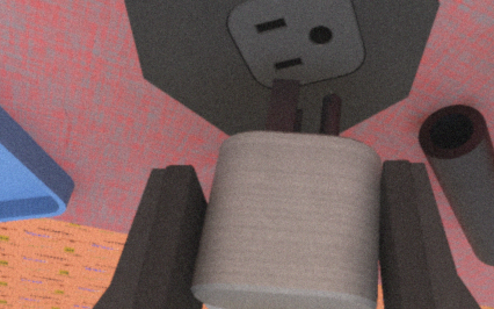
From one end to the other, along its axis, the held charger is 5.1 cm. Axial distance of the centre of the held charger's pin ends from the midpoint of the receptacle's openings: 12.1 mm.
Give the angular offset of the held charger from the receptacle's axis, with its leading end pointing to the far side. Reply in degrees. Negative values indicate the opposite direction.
-12
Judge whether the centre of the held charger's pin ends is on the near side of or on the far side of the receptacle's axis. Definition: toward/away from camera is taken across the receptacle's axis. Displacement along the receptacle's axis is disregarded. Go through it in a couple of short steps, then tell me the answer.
Leading end at (309, 96), receptacle at (298, 41)
Gap along the axis ≈ 12.1 mm
Pushed straight in, it lands at (309, 65)
Its miss has a component of 23.3 px to the far side
Scale that way ≈ 3.04 px/mm
Offset = 23.3 / 3.04 = 7.7 mm
So: far side
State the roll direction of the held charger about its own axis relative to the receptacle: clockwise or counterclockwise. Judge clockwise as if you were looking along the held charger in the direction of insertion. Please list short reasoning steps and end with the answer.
Across its leading end, its midline runs from (277, 94) to (341, 98)
Matched to the receptacle, that would run from (279, 99) to (340, 93)
So it's rolled about 16° clockwise
So: clockwise
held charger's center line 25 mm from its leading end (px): (298, 187)
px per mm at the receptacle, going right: 3.9
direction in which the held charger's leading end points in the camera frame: [0.07, -0.88, 0.46]
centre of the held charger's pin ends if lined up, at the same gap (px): (298, 73)
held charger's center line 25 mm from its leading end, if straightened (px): (309, 176)
